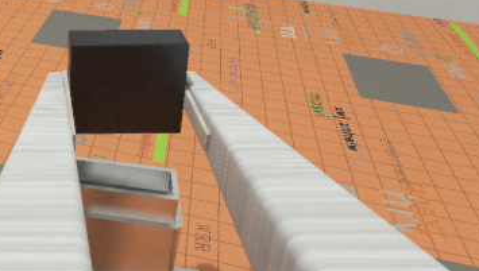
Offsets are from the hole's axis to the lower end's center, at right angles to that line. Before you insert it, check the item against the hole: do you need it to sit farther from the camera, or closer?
Closer
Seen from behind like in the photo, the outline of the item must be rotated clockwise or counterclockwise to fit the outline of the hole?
clockwise
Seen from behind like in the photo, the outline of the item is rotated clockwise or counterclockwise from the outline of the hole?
counterclockwise
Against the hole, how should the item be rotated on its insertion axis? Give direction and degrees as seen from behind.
Clockwise 8°
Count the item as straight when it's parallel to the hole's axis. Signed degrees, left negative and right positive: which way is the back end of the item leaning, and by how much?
-4°
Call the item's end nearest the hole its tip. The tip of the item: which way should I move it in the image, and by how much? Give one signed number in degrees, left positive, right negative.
4°
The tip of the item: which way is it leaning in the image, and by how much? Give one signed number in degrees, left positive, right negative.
-4°
